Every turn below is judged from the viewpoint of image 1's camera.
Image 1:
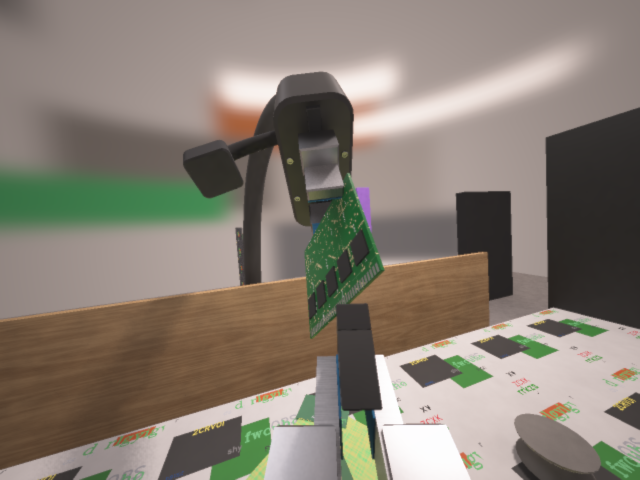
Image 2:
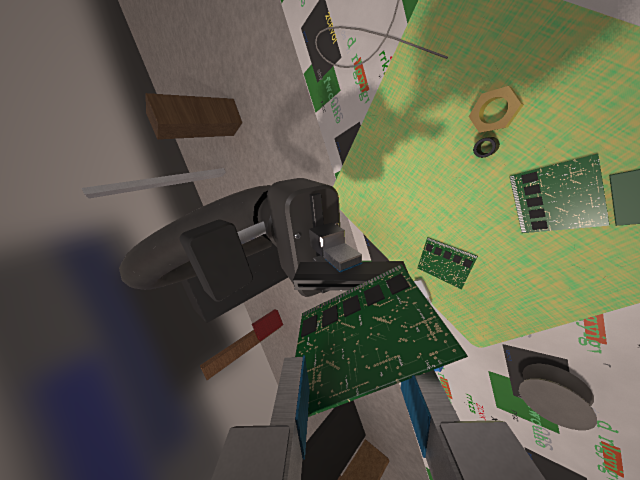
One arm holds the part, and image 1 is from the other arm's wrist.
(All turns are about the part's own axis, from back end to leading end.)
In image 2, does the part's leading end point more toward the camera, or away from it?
Away
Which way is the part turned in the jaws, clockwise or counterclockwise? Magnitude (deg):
Clockwise, 26.7 deg
